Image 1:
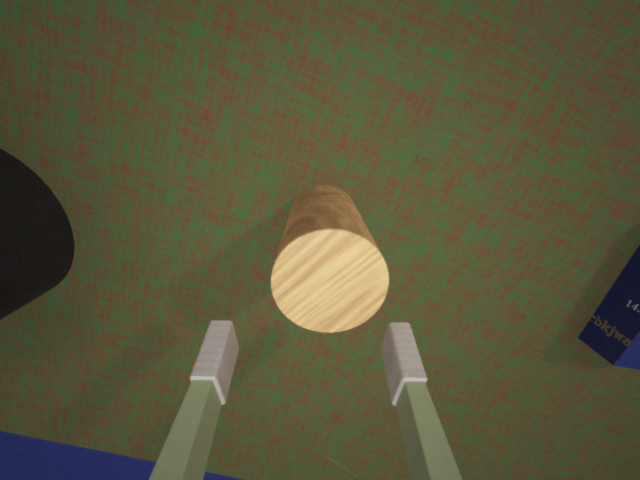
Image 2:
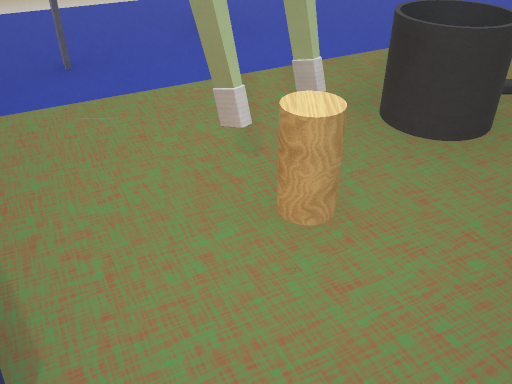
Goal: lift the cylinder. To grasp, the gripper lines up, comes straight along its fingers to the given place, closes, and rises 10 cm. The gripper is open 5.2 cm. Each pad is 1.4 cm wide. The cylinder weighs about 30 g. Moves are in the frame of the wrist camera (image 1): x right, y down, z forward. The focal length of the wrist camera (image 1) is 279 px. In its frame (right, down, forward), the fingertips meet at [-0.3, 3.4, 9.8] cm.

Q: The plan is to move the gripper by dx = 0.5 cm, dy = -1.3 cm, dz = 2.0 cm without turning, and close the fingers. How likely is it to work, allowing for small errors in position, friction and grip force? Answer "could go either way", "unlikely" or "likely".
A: unlikely
